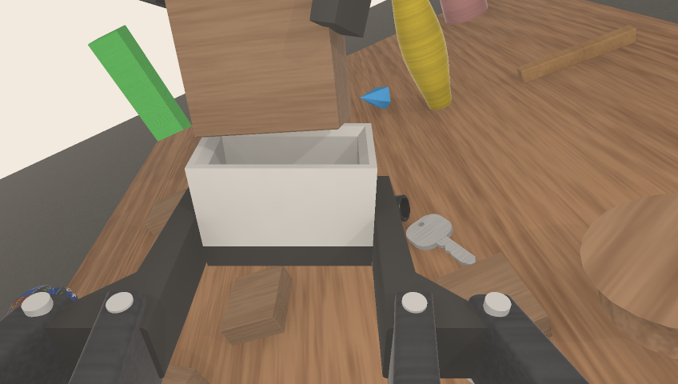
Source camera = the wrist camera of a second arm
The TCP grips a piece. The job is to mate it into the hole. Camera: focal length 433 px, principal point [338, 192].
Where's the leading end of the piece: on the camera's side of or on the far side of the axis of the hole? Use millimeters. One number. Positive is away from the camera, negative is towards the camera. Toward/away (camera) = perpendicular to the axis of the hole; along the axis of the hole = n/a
0.4
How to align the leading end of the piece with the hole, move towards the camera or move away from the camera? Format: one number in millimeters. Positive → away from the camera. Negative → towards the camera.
-0.4
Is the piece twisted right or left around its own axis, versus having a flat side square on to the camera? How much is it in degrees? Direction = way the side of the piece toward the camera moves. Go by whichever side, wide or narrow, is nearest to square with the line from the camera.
left, 21.8°
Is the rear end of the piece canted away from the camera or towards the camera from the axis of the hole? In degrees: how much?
away, 15.5°
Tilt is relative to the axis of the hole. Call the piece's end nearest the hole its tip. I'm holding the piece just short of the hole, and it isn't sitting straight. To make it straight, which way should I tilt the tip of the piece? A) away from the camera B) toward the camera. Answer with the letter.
A
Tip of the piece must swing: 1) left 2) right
1
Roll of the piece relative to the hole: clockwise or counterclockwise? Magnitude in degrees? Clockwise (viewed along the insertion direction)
clockwise, 11.5°
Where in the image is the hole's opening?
[286, 143]
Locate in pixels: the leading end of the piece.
[275, 126]
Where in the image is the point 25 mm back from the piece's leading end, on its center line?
[258, 14]
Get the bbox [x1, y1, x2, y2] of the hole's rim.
[205, 129, 360, 160]
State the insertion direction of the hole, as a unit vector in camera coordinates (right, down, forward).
[0.00, 0.82, 0.57]
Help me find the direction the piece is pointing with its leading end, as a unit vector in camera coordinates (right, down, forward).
[0.10, 0.93, 0.34]
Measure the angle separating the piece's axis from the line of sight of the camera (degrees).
79.7°
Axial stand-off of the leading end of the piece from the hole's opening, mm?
4.5 mm
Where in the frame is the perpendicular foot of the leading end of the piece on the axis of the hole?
[284, 127]
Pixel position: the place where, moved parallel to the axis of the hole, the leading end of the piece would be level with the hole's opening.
[277, 143]
